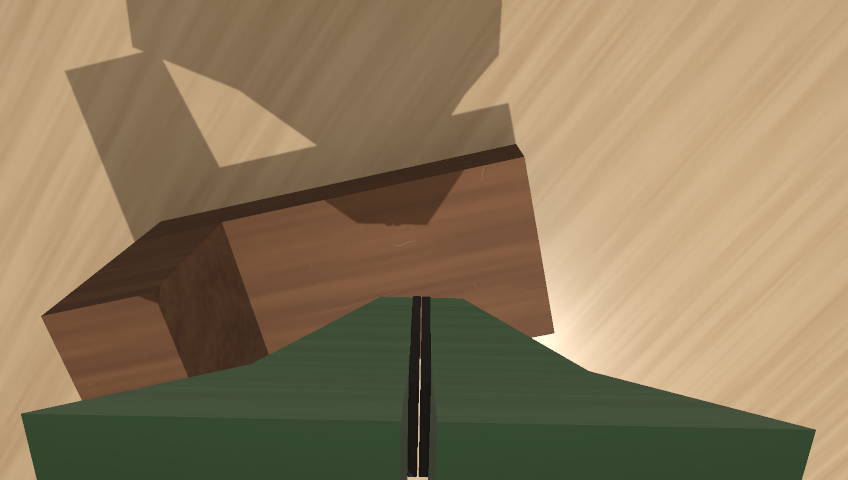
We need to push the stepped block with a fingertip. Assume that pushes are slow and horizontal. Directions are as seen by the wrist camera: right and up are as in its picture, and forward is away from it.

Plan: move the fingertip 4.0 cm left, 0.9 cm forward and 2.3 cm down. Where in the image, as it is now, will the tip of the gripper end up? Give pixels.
[203, 457]

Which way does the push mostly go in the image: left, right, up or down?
left

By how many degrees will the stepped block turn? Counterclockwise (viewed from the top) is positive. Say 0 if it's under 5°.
-14

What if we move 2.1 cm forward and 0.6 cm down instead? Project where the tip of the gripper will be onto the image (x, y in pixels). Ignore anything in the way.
[423, 352]

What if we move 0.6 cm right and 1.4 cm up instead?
[454, 251]
